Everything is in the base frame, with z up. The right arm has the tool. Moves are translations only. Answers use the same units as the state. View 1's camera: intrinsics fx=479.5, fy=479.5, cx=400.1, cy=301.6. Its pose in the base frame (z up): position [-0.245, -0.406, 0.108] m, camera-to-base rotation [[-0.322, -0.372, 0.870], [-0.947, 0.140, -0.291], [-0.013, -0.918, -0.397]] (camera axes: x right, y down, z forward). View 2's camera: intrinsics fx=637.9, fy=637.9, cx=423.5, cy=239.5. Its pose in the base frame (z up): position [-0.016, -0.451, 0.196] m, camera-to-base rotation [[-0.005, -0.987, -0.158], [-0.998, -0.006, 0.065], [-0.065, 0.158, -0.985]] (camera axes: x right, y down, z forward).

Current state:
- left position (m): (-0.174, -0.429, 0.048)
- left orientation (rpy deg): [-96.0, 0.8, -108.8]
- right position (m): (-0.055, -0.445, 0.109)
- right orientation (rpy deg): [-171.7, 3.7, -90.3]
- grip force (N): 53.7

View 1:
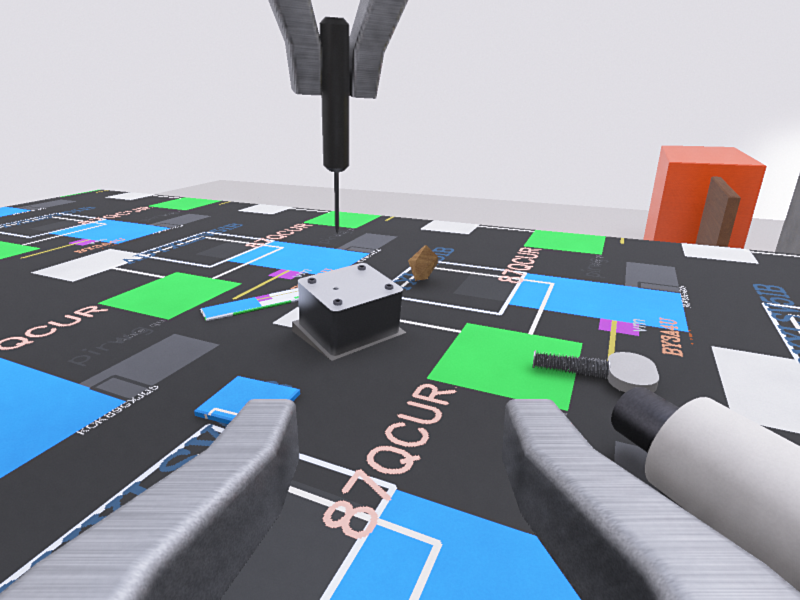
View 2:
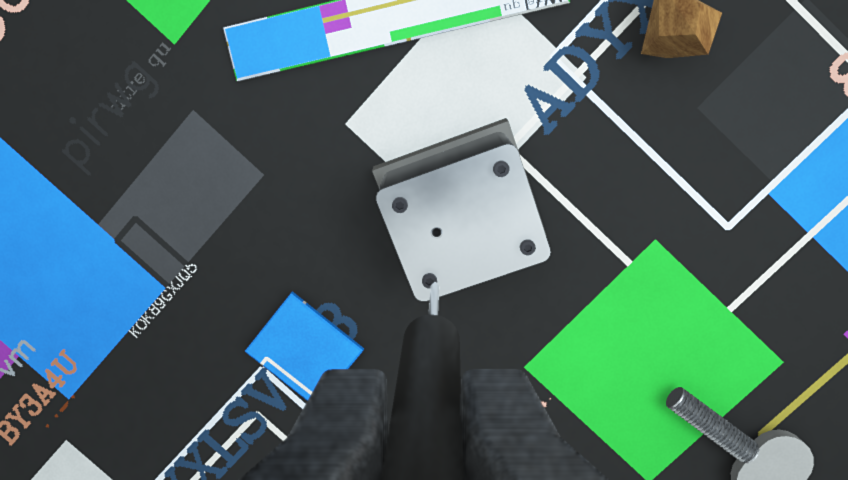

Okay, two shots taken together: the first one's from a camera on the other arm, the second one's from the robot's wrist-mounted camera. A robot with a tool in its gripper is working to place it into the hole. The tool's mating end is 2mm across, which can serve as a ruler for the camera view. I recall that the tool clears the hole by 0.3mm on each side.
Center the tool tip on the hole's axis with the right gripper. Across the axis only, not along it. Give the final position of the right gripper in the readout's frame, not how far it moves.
(-0.052, -0.446, 0.109)

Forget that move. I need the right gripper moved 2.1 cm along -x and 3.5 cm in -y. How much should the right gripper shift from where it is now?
(-0.021, -0.035, 0.000)
